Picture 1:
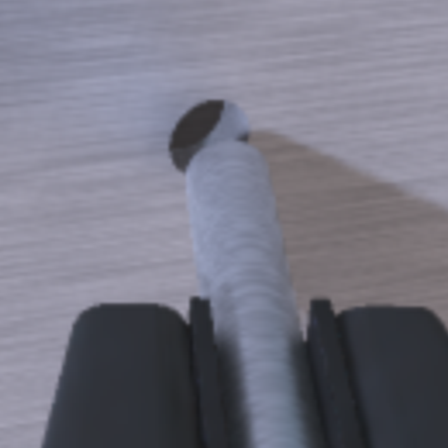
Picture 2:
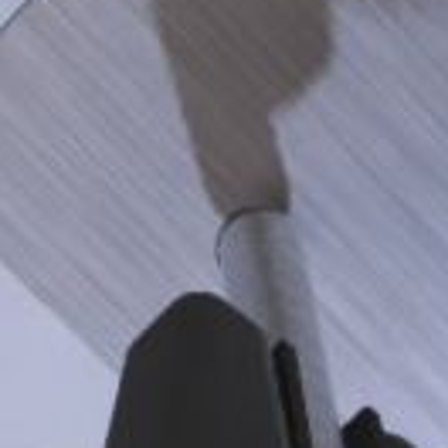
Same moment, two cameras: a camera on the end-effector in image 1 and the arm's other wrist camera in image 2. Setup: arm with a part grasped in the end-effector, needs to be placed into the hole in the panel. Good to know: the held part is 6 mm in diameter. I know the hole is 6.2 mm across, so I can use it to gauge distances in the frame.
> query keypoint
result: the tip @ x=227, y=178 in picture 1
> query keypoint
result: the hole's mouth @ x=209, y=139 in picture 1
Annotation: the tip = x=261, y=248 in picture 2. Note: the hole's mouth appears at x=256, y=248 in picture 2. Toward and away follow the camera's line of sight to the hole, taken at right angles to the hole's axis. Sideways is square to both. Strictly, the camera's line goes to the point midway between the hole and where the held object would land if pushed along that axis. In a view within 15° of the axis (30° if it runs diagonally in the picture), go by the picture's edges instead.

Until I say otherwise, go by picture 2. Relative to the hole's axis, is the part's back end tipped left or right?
right

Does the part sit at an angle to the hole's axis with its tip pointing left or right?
left

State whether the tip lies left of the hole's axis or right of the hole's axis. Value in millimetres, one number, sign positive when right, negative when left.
0
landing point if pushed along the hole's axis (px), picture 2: x=268, y=235
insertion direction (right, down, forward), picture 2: [0.19, -0.42, 0.89]
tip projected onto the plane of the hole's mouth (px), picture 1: x=208, y=155

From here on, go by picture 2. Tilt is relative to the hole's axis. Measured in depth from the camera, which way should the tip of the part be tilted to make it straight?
Away from the camera
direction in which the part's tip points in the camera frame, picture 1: [-0.04, -0.62, 0.79]
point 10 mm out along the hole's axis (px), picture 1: x=267, y=207
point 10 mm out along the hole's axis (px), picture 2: x=233, y=287
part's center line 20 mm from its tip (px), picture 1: x=253, y=336
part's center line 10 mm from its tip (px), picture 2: x=272, y=320

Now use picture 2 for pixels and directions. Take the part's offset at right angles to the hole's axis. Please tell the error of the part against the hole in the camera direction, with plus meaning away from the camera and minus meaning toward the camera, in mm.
-1 mm

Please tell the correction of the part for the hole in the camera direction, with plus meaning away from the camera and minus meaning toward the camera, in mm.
+1 mm
